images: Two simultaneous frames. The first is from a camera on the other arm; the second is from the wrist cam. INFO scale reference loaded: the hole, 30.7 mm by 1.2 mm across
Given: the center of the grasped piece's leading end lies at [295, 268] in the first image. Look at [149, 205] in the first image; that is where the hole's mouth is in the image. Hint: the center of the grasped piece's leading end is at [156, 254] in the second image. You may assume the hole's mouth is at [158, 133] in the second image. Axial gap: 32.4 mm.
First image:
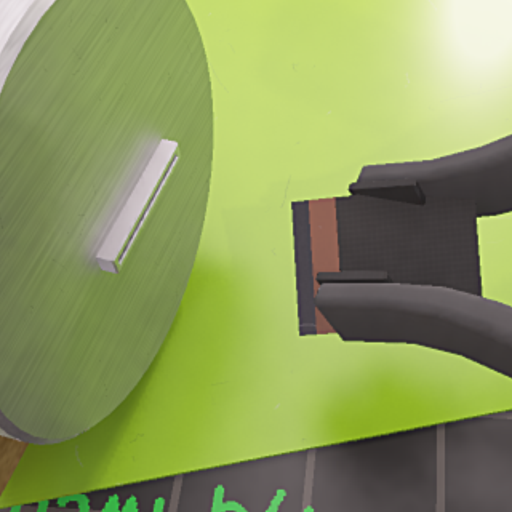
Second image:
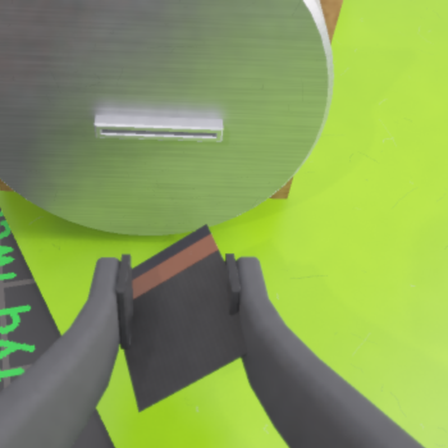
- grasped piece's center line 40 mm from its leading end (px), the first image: [477, 251]
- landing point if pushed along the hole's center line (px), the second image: [158, 165]
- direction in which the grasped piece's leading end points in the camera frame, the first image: [-0.98, 0.08, 0.20]
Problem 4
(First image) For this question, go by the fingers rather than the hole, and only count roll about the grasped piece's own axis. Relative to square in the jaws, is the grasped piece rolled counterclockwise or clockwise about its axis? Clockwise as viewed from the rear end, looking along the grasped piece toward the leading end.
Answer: counterclockwise
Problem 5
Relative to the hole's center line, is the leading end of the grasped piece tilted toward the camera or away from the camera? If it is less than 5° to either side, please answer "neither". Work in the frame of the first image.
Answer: neither
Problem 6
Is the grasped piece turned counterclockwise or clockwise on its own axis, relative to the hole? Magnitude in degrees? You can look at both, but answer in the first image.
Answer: counterclockwise, 29°
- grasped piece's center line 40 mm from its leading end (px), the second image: [199, 378]
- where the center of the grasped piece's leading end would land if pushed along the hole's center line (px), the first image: [160, 237]
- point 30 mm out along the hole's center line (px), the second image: [156, 217]
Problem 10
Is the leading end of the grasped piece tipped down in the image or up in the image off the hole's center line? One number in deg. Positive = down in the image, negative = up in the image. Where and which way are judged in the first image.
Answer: +18
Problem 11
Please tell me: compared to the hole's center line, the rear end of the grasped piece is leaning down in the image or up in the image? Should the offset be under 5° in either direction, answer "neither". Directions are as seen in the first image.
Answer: up
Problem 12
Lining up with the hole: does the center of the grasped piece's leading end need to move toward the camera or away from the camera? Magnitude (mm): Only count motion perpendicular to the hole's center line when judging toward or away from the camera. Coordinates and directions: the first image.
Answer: toward, 9.2 mm
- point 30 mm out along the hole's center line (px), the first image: [280, 235]
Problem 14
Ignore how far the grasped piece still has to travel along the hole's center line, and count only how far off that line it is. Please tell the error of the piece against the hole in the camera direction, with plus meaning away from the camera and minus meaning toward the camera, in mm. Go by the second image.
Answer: +11.1 mm
